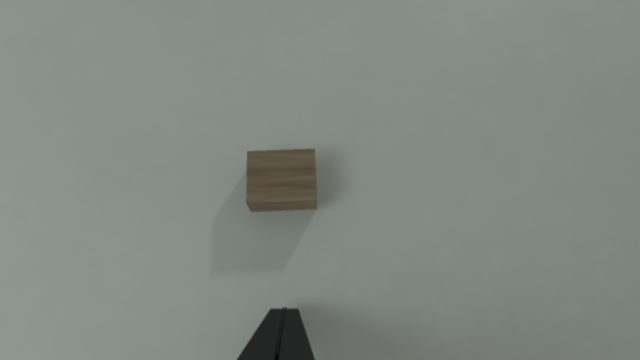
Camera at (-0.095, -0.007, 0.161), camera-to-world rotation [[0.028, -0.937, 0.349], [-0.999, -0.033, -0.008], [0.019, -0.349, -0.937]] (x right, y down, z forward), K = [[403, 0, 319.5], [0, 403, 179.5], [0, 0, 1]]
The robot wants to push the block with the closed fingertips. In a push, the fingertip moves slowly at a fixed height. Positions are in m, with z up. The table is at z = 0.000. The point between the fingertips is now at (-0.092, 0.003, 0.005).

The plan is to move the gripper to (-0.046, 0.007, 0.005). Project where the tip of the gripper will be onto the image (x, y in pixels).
(282, 200)

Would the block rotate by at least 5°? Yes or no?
No

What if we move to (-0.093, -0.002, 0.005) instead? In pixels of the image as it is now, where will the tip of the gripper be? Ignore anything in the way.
(296, 325)

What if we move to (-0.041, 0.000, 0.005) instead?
(299, 189)
